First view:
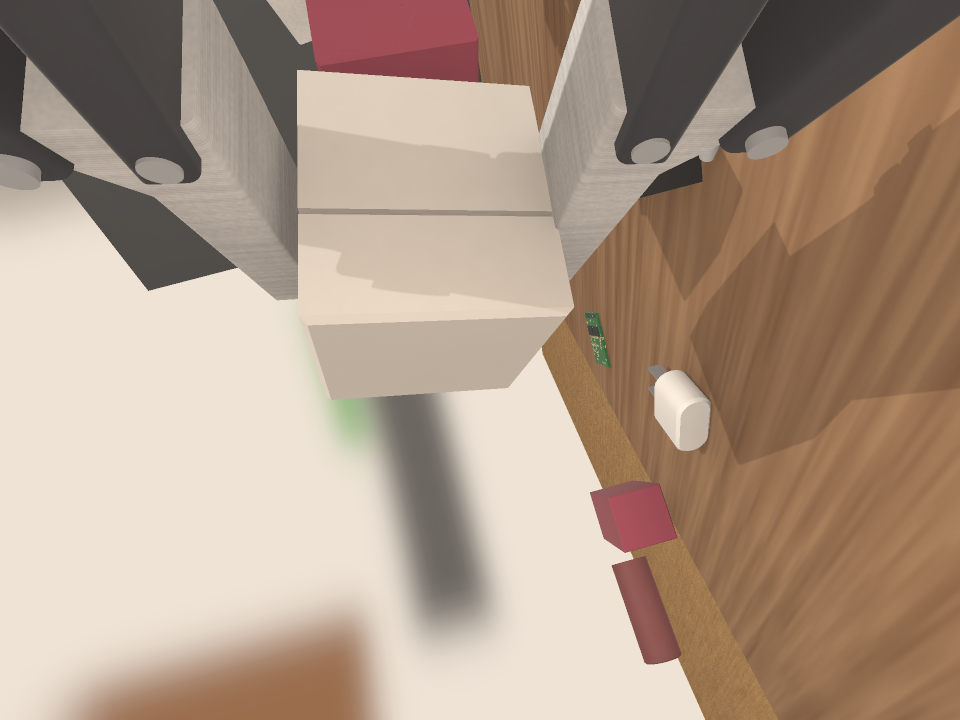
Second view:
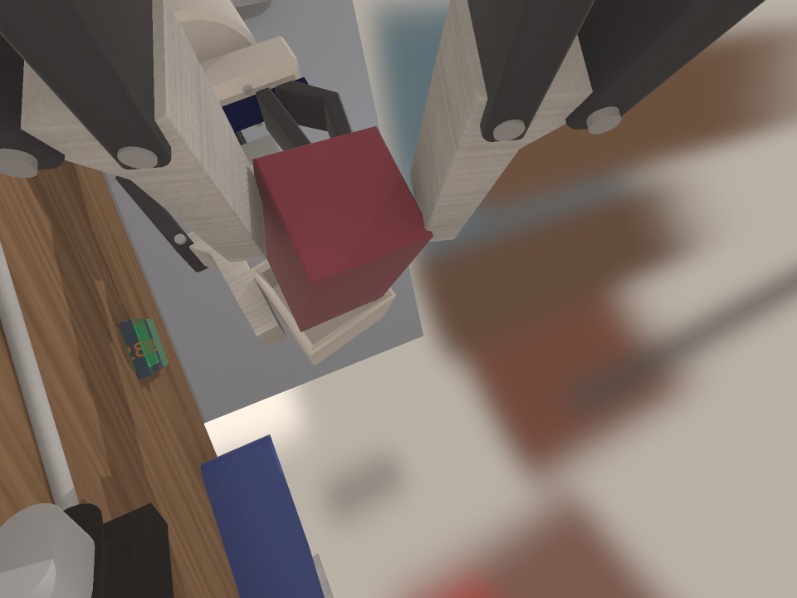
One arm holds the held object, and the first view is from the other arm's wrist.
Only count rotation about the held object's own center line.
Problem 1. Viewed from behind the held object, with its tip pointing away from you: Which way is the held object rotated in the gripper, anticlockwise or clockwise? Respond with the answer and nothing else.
Anticlockwise
